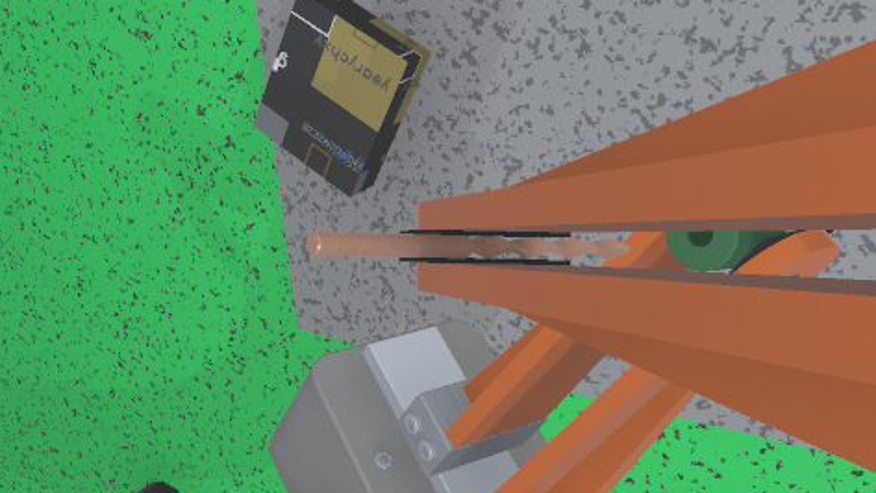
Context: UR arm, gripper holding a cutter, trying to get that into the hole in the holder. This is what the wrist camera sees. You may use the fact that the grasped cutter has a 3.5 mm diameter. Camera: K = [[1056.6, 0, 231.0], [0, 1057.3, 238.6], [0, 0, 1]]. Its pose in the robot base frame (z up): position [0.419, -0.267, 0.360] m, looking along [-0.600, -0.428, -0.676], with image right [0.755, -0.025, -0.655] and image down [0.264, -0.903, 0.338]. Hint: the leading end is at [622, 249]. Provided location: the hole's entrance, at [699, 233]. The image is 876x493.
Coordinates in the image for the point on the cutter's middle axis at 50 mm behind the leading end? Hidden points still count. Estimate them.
[379, 245]
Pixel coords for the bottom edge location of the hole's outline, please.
[701, 246]
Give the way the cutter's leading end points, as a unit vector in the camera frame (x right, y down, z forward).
[0.87, 0.02, 0.49]
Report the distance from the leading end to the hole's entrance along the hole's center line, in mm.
20.4 mm
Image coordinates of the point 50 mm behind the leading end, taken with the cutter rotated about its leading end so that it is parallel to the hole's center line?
[404, 267]
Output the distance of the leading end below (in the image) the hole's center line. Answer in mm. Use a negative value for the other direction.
1.9
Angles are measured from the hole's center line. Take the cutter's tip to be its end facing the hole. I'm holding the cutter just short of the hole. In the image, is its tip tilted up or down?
Down
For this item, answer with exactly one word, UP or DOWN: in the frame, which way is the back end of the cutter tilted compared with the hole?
UP
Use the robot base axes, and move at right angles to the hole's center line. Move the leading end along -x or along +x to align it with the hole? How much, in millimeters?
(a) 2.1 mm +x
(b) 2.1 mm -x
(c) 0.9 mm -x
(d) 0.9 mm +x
d
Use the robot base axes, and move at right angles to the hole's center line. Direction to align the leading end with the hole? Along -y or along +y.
+y
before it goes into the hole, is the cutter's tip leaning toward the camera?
yes
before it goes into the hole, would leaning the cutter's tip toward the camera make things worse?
yes
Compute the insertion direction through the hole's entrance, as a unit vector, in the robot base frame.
[0.26, -0.23, -0.94]
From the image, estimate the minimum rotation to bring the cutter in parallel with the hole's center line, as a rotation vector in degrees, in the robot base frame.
[2, 7, -1]
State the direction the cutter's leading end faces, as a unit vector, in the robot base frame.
[0.37, -0.25, -0.90]
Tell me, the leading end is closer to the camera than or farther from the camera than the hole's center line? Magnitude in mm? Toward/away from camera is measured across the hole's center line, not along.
farther, 1.7 mm
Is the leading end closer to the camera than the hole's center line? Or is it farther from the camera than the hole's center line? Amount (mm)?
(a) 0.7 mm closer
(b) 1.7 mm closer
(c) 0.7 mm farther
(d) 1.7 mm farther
d
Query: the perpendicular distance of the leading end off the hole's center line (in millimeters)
2.5 mm
